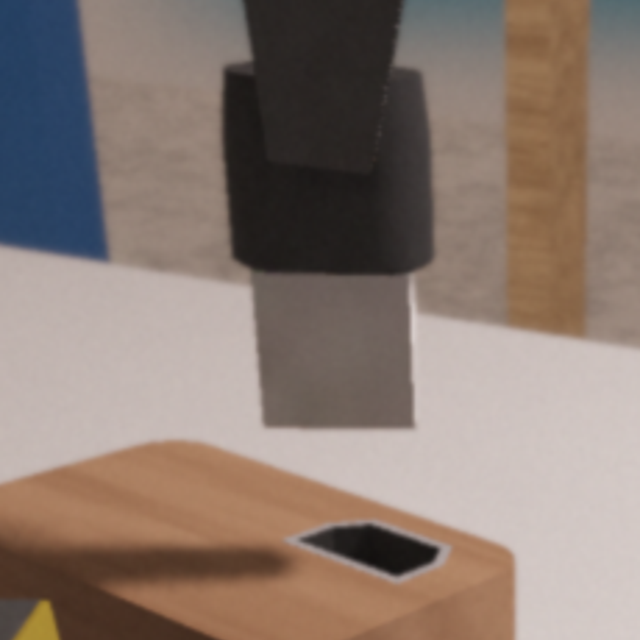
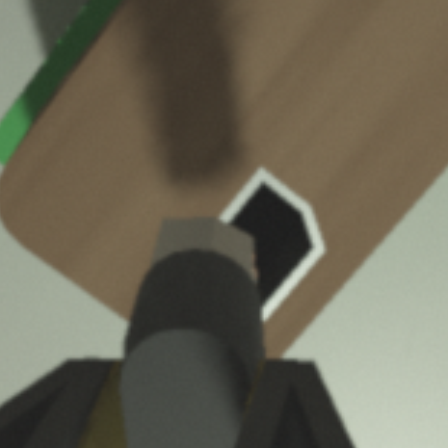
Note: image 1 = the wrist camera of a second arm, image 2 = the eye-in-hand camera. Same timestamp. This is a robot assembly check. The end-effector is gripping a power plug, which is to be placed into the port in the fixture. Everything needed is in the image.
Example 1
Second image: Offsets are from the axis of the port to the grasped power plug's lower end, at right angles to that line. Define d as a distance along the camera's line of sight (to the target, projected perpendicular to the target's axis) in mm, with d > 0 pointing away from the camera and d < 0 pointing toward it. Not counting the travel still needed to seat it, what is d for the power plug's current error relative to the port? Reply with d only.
-2
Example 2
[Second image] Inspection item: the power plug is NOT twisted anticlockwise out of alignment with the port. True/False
False
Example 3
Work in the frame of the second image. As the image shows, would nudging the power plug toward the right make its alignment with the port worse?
No
